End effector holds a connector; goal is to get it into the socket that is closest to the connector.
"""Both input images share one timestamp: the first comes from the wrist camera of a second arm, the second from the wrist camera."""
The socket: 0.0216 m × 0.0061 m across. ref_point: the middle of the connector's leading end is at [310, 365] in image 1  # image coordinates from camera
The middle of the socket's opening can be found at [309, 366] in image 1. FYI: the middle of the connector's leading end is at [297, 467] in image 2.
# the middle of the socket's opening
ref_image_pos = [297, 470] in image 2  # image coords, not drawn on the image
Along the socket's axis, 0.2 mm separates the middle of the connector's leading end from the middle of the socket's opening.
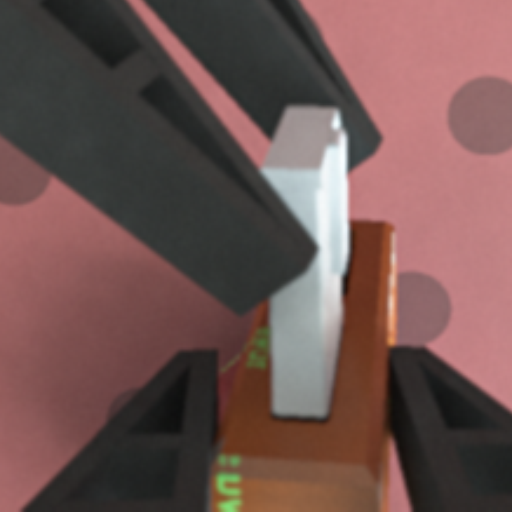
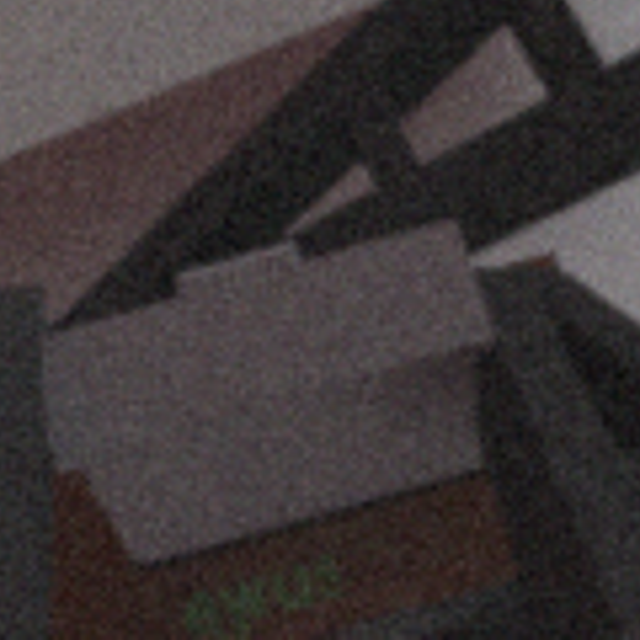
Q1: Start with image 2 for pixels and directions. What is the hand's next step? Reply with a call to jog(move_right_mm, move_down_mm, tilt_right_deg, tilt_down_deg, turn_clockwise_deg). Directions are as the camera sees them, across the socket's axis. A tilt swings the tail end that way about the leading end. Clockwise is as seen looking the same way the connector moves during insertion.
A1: jog(0.0, 0.1, 0, 0, 0)
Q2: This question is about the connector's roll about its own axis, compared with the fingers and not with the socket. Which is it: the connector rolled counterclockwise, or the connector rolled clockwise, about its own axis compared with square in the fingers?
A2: counterclockwise
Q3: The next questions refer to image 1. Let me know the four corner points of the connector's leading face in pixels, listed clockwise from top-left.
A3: [296, 319], [342, 322], [327, 419], [273, 416]
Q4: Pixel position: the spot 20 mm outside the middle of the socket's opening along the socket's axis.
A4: [303, 192]
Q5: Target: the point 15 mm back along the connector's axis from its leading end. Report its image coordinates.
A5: [306, 234]
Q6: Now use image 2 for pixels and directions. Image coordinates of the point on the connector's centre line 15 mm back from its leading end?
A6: [276, 398]
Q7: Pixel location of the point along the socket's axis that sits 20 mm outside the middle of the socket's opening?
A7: [271, 375]
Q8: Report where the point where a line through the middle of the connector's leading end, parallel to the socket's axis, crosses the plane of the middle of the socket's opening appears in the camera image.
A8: [298, 468]
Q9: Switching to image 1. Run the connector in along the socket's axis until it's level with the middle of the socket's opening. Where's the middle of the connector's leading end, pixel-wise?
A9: [310, 367]
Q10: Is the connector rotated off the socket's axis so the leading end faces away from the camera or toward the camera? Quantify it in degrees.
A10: 0°
